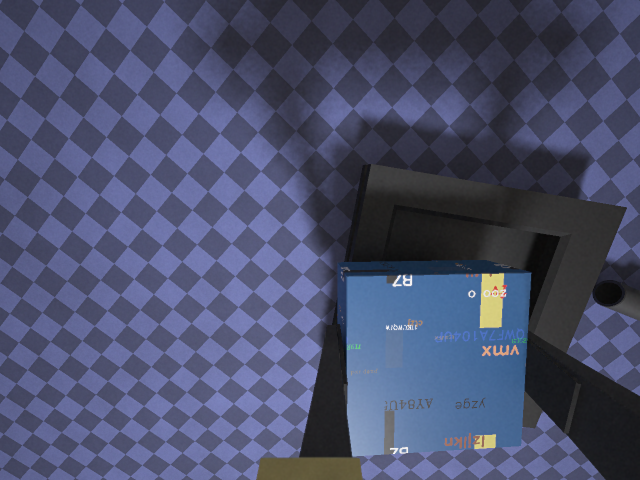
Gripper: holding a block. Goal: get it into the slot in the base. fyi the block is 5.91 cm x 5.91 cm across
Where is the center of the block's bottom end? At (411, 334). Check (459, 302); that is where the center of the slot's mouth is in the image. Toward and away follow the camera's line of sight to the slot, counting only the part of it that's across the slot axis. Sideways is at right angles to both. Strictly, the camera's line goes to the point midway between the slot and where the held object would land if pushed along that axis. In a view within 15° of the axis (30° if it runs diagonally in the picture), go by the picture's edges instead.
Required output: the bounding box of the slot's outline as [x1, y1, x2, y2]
[363, 210, 565, 381]
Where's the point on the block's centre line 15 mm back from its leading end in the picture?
(428, 354)
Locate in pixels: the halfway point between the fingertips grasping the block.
(420, 343)
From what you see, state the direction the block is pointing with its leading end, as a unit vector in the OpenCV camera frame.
[-0.06, -0.08, 0.99]
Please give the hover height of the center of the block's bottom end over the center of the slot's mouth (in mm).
6.4
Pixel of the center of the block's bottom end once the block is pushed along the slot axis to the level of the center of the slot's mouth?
(406, 325)
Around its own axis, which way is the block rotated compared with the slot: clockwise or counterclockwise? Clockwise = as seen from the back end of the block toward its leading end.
counterclockwise
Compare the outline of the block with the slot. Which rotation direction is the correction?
Clockwise
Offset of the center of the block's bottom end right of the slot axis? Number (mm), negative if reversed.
-23.0
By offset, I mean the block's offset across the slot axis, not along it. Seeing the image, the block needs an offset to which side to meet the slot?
The right
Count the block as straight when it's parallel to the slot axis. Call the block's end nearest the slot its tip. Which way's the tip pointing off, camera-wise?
Away from the camera.
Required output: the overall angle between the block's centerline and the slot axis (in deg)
9
